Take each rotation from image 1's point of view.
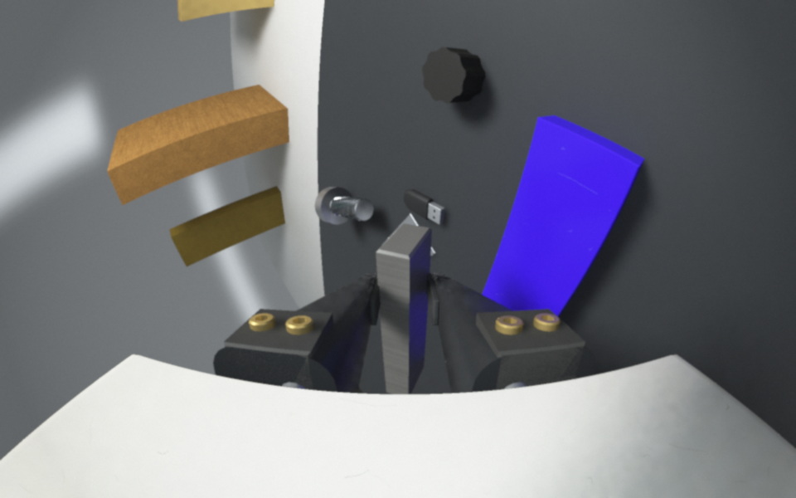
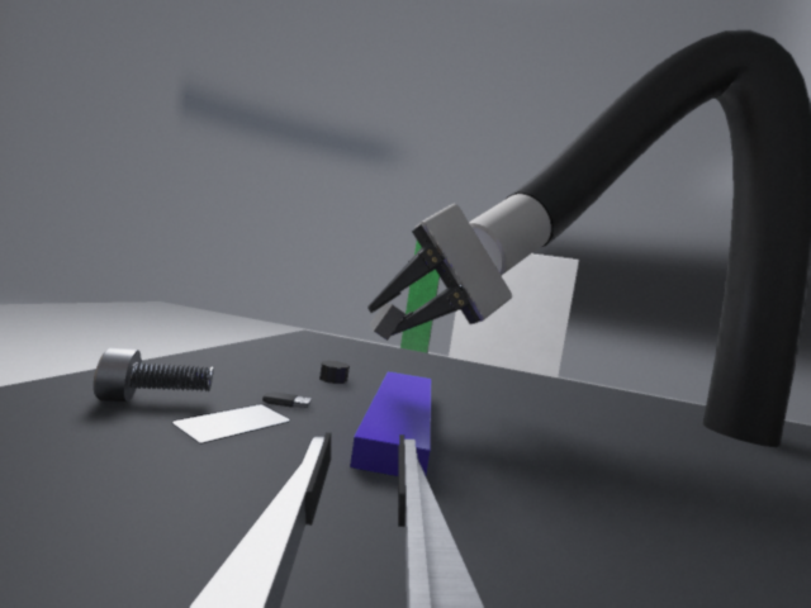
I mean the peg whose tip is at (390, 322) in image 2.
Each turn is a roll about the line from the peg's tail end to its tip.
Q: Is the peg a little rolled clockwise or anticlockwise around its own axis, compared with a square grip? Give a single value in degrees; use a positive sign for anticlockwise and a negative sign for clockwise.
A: -22.3
